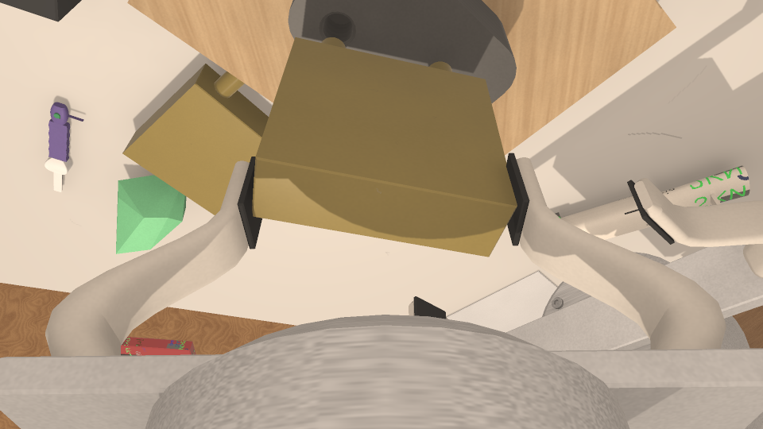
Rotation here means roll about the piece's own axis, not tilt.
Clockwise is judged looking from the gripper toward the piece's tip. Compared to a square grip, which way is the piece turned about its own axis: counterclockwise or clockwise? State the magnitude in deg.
clockwise, 13°

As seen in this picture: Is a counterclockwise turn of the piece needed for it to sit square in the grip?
yes

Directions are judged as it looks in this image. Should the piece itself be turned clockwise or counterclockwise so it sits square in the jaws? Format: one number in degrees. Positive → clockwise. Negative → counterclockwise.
-13

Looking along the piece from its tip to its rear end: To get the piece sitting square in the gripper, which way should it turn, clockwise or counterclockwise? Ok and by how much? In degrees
clockwise, 13°
